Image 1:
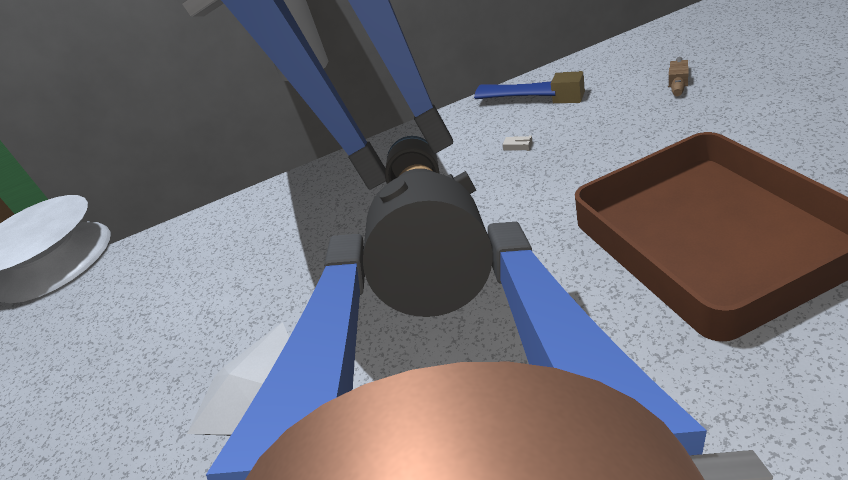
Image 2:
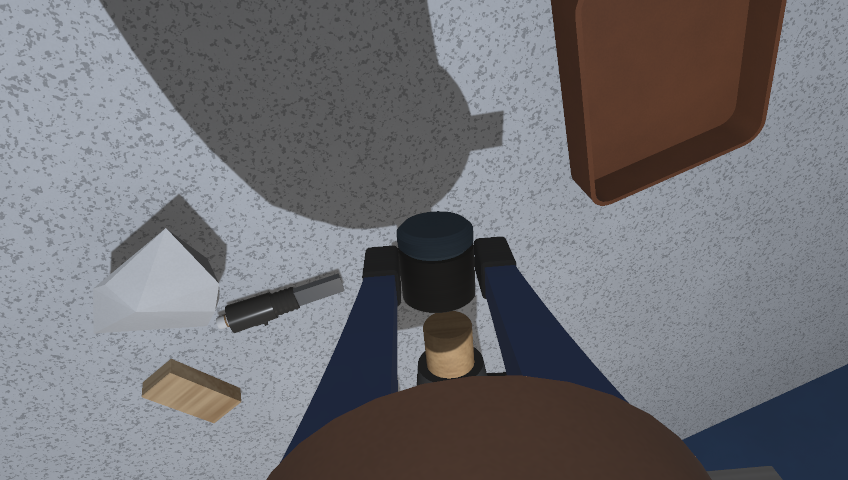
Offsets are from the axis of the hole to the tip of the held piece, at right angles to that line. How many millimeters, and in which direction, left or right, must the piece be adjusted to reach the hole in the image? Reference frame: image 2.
1.9 mm, left

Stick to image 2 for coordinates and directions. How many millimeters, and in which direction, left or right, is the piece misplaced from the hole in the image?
1.9 mm, right

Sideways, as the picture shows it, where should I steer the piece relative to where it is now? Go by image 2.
Further left

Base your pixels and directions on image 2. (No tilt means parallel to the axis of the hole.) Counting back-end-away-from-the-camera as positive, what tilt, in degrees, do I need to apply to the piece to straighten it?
-2 degrees

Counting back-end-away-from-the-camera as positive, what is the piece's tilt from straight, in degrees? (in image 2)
2 degrees

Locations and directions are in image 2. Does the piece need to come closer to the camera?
Yes.

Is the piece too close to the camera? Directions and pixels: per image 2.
No.
